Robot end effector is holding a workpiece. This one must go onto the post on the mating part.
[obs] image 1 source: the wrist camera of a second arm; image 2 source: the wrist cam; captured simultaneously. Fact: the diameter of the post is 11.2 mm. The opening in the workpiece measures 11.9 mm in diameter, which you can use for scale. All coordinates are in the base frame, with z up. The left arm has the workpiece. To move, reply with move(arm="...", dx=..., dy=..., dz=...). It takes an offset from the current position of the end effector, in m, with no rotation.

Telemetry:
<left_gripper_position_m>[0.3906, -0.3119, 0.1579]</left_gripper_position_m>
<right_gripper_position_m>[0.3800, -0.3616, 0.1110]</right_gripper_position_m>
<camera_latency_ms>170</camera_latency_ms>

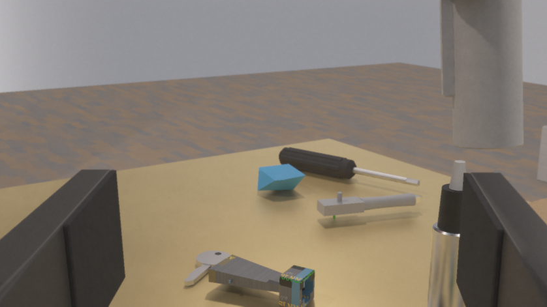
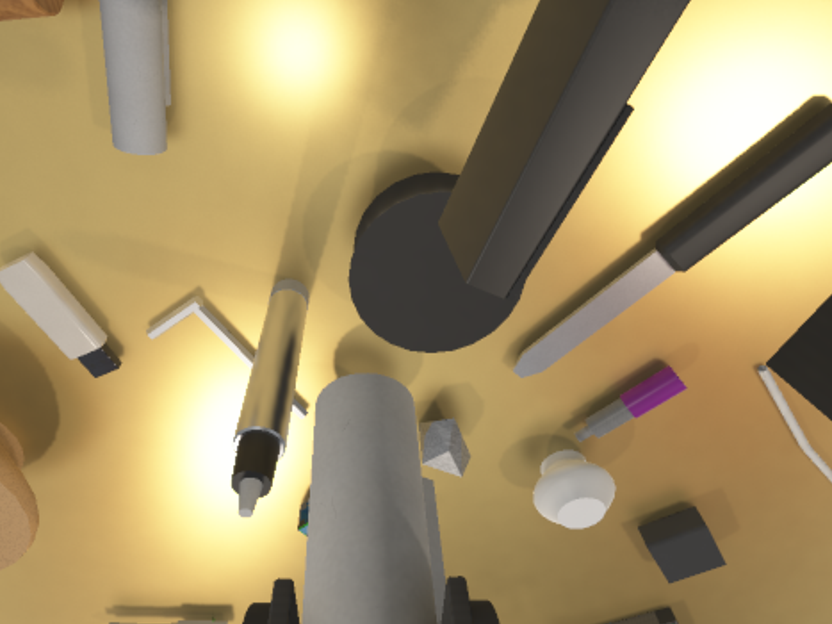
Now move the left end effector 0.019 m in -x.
move(arm="left", dx=-0.0190, dy=0.0000, dz=0.0000)
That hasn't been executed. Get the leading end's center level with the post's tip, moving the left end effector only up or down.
move(arm="left", dx=0.0000, dy=0.0000, dz=-0.0188)
